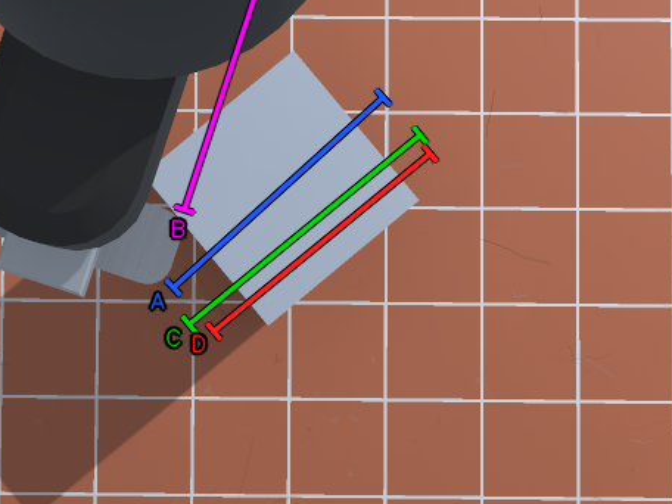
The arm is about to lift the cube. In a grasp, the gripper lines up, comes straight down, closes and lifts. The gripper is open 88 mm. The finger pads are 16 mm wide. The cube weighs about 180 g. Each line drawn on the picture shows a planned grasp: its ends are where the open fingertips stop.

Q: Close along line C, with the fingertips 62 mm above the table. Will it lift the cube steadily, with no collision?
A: No.
